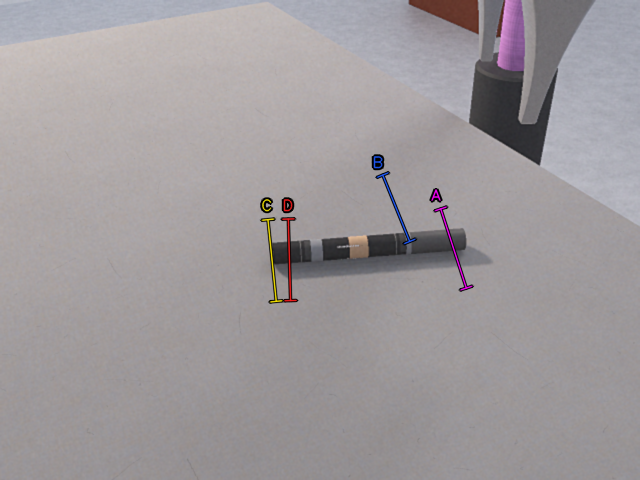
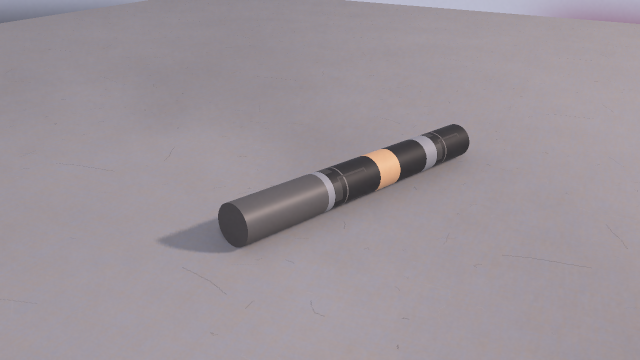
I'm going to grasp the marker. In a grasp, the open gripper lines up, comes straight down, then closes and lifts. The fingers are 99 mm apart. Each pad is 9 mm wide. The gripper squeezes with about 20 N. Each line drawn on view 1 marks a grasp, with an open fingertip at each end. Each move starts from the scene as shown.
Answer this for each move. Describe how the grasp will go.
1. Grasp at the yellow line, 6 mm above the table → It's held firmly, and lifts cleanly.
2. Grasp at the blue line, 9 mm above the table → A finger hits the marker on the way in.
